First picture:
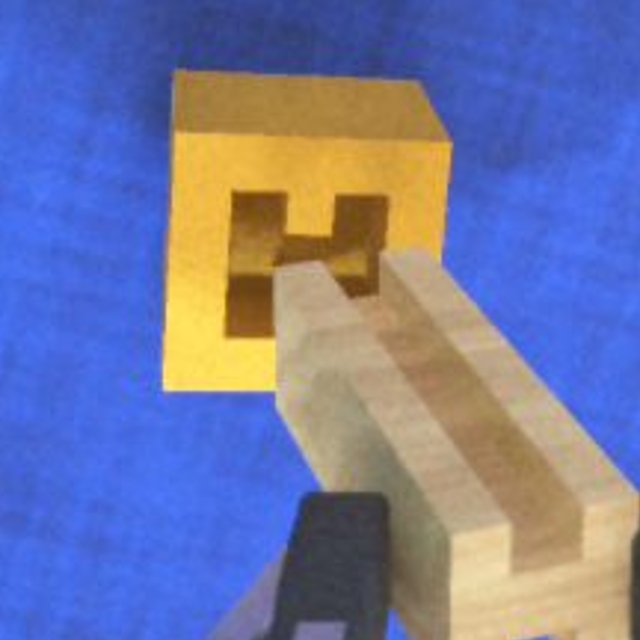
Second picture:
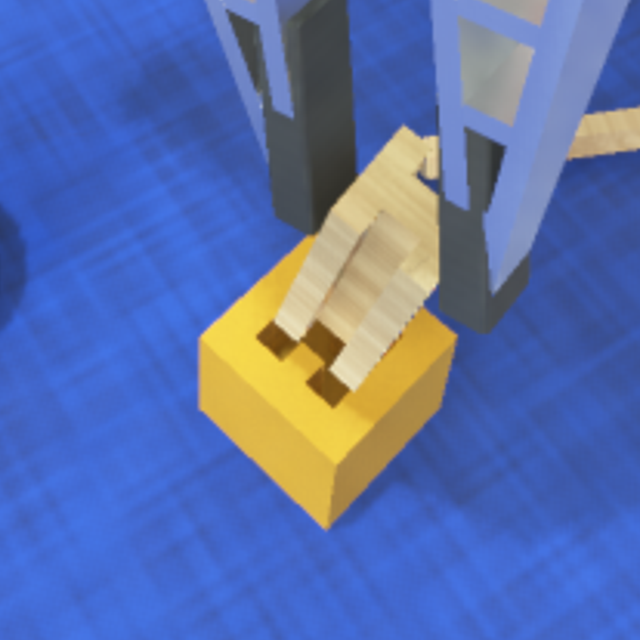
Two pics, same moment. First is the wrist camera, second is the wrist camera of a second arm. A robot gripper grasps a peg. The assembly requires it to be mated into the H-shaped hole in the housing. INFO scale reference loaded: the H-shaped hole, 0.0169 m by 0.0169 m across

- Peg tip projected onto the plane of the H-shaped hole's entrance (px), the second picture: (339, 356)
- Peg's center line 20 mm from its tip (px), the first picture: (418, 422)

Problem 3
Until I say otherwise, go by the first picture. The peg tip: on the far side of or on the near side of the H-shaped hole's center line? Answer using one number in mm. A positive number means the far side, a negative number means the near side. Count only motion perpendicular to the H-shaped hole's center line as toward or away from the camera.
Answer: 2.2
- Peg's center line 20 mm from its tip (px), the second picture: (371, 276)
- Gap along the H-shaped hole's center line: 12.9 mm

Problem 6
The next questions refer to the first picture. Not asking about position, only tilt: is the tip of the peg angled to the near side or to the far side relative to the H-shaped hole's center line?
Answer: Near side

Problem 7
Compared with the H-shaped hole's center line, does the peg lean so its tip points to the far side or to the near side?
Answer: Near side
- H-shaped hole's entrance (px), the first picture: (306, 266)
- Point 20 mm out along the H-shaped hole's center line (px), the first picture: (323, 341)
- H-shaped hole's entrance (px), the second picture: (328, 336)
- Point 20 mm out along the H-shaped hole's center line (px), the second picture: (337, 273)

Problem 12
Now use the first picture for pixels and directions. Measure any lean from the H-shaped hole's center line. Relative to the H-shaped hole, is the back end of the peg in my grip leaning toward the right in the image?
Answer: Yes

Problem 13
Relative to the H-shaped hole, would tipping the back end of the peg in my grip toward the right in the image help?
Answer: No
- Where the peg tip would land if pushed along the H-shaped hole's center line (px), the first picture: (337, 278)

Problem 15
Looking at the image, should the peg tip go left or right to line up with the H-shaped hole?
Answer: Left

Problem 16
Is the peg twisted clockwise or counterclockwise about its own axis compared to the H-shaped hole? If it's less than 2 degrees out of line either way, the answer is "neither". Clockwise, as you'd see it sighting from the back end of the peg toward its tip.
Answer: Counterclockwise
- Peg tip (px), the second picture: (345, 317)
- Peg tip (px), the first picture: (350, 325)

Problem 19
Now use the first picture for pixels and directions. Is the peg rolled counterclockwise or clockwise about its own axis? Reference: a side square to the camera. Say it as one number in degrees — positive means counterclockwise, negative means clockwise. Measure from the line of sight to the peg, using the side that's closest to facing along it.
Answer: -30

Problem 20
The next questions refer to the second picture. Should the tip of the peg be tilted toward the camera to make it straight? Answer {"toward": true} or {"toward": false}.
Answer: {"toward": true}

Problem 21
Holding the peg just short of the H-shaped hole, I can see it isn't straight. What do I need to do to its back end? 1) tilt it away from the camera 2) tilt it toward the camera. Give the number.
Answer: 1
